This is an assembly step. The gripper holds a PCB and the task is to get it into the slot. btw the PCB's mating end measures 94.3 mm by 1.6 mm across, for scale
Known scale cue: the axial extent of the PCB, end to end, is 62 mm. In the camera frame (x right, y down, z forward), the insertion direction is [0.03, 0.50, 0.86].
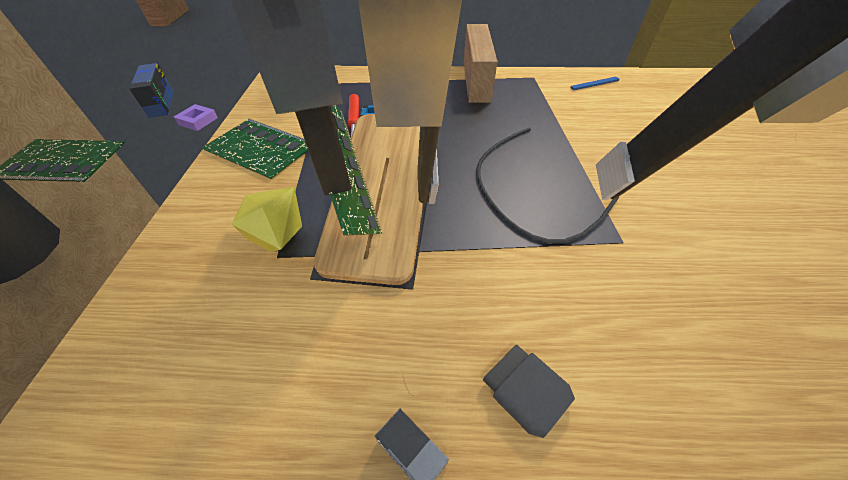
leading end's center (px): (360,171)
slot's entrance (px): (377,204)
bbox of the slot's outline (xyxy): [363, 158, 389, 257]
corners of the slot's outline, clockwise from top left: (385,158), (389,159), (367,257), (363,257)
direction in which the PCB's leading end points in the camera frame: [0.21, -0.03, 0.98]
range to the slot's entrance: 27.4 cm
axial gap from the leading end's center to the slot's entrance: 26.6 mm
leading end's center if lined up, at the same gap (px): (372,181)
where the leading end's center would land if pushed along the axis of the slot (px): (367,194)
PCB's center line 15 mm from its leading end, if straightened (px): (356,156)

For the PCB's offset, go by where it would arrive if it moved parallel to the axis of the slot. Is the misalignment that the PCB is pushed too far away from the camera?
Yes

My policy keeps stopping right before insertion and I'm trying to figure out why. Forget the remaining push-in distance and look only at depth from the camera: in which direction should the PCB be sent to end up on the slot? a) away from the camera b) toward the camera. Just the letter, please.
b

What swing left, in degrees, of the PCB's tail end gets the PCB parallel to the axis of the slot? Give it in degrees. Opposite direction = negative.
-18

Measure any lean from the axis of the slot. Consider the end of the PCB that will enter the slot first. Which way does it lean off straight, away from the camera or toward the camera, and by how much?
Away from the camera, 28°

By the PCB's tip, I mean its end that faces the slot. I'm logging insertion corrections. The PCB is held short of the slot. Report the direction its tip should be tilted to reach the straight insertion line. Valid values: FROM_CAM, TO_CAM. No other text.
TO_CAM

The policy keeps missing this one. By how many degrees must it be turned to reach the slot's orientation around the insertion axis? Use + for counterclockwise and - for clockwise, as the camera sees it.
-22°

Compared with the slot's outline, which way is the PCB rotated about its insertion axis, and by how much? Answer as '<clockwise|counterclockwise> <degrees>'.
counterclockwise 22
